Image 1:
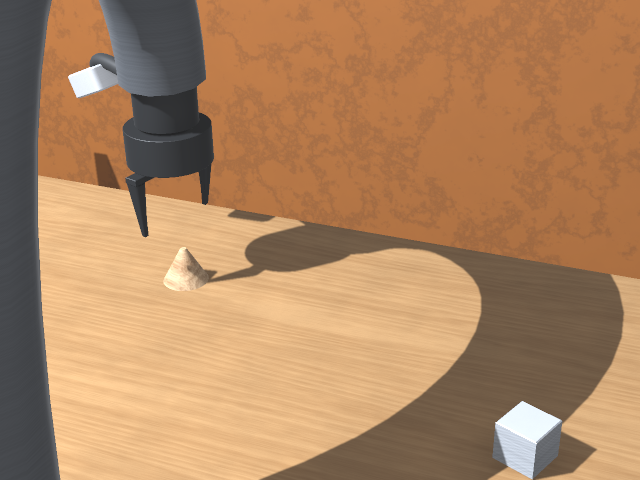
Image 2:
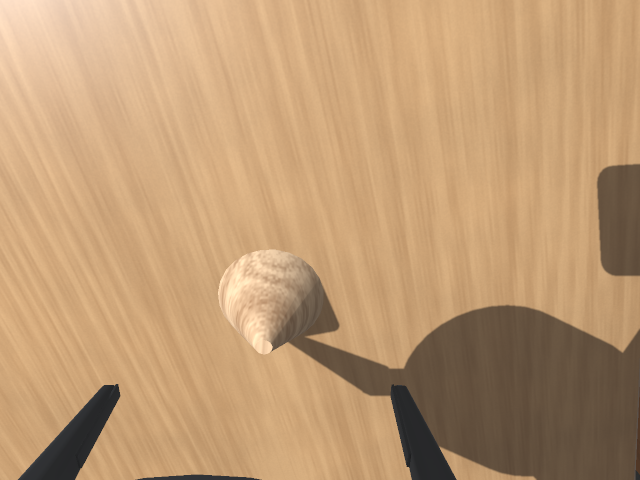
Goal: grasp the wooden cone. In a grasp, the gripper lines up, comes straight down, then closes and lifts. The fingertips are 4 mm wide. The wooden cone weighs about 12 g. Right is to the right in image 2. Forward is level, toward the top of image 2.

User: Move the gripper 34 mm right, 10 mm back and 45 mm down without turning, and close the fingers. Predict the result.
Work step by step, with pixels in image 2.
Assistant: Open fingertips: (257, 327) and (457, 328)
Their height above the table: 18 mm
Way in: a finger hits the wooden cone at (253, 344).
Answer: A finger hits the wooden cone on the way in.

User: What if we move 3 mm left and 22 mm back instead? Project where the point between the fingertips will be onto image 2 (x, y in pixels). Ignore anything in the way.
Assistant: (250, 448)

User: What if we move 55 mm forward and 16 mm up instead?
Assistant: (234, 230)

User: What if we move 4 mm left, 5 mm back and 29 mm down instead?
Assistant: (255, 344)

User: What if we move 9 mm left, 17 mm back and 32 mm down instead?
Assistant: (241, 366)

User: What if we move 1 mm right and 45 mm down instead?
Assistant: (272, 307)

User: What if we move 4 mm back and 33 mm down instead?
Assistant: (266, 334)

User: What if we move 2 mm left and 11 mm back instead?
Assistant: (251, 418)
